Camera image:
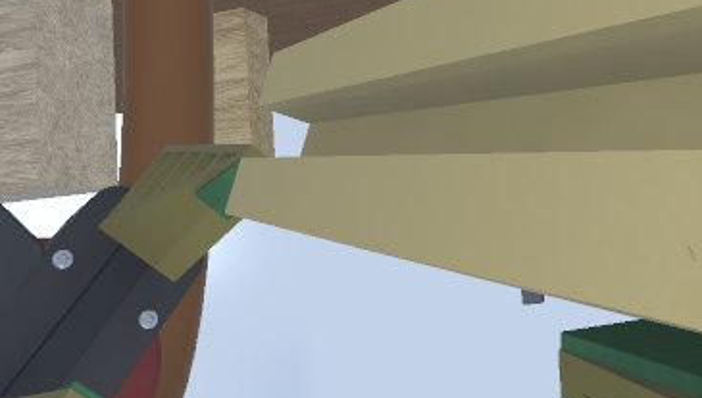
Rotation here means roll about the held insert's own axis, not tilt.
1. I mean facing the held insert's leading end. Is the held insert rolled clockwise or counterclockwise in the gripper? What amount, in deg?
18° counterclockwise
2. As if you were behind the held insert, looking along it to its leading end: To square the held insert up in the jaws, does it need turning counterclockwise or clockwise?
counterclockwise
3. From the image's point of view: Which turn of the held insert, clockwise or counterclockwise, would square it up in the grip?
counterclockwise
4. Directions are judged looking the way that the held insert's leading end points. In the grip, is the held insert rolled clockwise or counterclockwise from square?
clockwise
